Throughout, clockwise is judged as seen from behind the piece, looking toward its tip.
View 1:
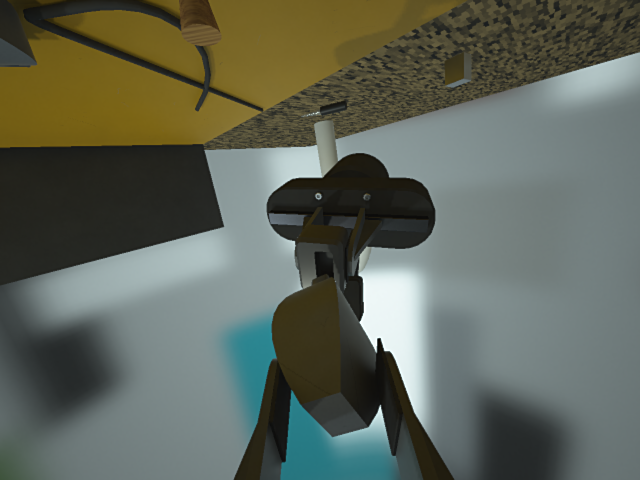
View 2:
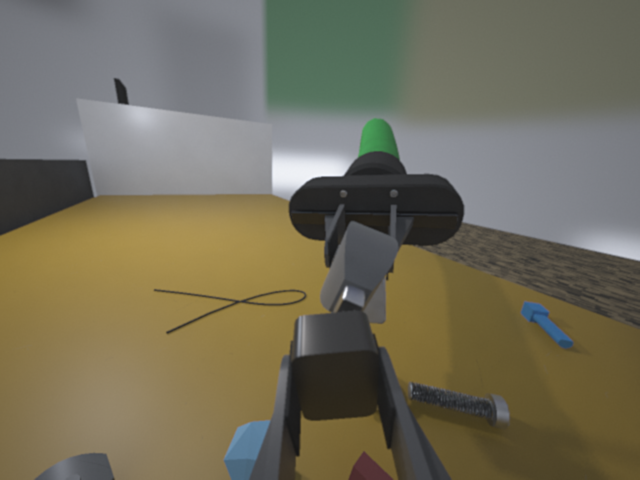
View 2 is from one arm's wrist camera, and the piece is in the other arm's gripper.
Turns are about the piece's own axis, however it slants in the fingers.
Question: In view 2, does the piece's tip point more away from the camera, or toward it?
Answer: Toward
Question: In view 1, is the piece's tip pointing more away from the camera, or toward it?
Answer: Away
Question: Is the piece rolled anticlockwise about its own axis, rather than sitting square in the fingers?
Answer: Yes
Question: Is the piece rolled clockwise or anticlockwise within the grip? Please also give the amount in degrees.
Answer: Anticlockwise, 22.6 degrees
